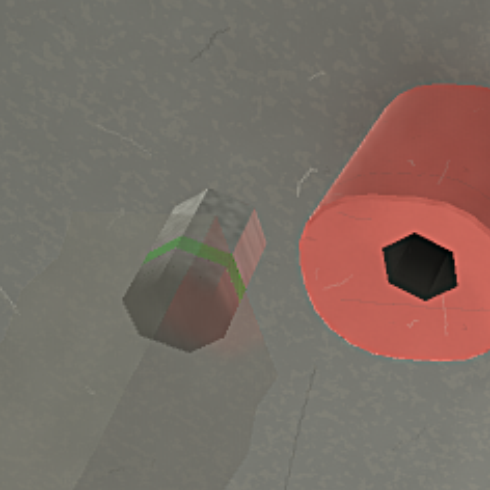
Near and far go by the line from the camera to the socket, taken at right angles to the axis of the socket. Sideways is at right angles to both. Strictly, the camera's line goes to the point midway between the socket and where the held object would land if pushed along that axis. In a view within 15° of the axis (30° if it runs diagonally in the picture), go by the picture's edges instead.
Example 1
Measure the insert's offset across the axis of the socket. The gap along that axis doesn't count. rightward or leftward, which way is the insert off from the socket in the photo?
leftward

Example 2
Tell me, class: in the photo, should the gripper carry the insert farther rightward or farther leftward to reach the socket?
It should carry it farther rightward.

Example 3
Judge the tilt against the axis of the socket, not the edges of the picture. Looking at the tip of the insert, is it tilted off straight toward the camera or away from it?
Toward

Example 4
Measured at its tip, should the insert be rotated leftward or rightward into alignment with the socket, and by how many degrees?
Rightward, 7.4°

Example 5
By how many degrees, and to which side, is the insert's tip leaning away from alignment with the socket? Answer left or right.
7.4 degrees, left

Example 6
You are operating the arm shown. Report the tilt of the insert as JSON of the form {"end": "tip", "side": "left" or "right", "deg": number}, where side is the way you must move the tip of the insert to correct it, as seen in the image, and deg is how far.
{"end": "tip", "side": "right", "deg": 7.4}
